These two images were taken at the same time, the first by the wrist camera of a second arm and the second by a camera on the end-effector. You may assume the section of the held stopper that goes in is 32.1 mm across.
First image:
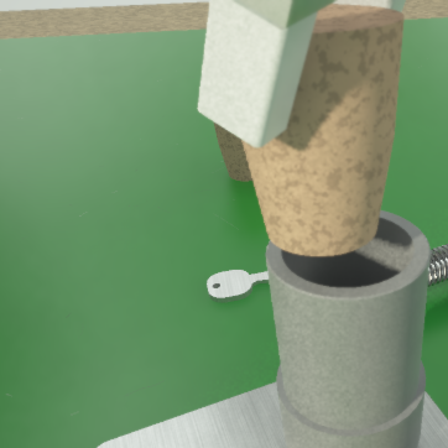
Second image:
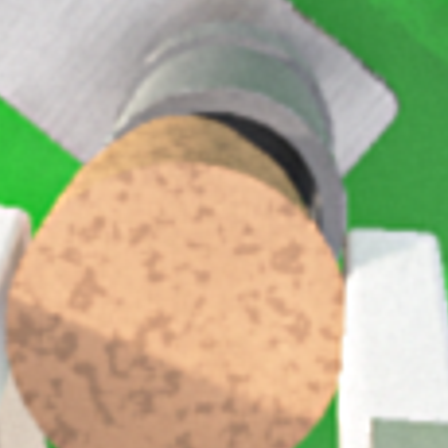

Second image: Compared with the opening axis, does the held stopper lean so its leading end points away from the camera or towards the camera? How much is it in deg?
away, 1.6 deg

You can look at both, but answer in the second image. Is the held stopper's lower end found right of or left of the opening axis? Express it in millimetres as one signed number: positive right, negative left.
-5.1

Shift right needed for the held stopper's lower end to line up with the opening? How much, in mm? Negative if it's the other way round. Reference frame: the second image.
5.1

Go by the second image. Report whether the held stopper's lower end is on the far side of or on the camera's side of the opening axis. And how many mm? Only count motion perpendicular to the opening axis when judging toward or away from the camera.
camera's side, 3.6 mm

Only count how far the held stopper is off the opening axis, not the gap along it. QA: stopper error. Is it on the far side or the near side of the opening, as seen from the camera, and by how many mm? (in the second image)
Near side, 3.6 mm

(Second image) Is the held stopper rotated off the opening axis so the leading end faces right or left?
left
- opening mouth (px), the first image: [347, 247]
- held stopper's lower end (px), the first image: [322, 228]
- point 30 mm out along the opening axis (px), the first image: [344, 128]
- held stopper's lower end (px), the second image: [182, 201]
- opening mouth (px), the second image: [215, 215]
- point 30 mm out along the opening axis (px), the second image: [205, 293]
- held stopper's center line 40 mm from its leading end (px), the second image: [179, 311]
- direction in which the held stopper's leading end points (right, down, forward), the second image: [-0.04, -0.08, 1.00]
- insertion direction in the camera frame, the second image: [0.02, -0.10, 0.99]
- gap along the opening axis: 6.9 mm
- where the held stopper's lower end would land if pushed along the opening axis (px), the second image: [185, 187]
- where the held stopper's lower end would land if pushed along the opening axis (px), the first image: [323, 252]

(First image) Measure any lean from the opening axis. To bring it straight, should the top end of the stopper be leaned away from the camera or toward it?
Lean it 3.6 degrees toward the camera.
